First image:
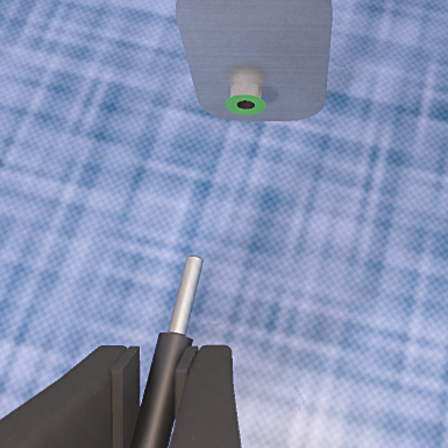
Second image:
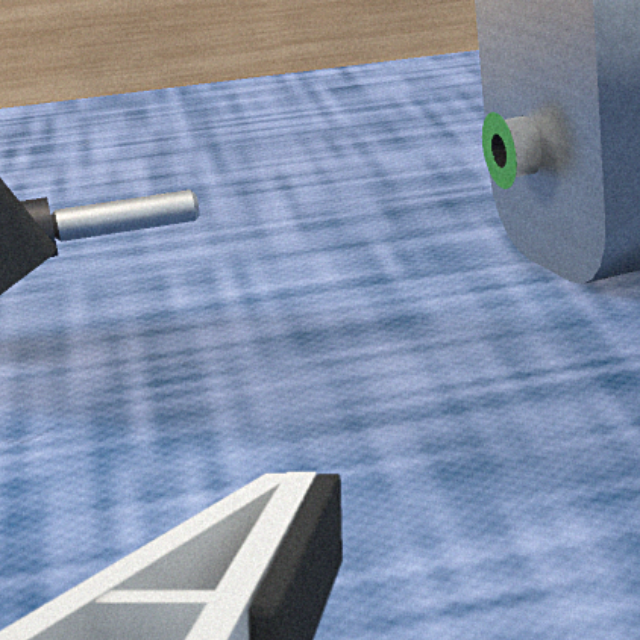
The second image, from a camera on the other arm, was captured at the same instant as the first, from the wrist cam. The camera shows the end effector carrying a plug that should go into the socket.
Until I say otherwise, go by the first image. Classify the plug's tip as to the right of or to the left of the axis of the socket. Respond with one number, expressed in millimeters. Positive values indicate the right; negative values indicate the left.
-9.8
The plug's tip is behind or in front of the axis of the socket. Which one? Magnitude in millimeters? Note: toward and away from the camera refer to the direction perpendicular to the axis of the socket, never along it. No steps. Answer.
behind, 3.2 mm
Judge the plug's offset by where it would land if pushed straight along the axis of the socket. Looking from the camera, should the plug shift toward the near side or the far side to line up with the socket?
Near side
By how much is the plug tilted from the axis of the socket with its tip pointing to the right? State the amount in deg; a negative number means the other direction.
9
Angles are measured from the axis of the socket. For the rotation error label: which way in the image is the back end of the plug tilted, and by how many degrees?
Left, 9°
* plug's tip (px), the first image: (195, 256)
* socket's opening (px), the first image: (245, 104)
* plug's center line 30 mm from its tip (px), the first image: (162, 394)
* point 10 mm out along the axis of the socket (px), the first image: (244, 141)
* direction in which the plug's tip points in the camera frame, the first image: [0.16, -0.90, 0.41]
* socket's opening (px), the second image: (499, 150)
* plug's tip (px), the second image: (197, 204)
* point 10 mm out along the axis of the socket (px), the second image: (429, 164)
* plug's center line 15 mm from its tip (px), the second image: (77, 222)
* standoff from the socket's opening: 38.1 mm
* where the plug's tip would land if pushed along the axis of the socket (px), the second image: (467, 150)
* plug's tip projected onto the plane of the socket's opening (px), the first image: (205, 108)
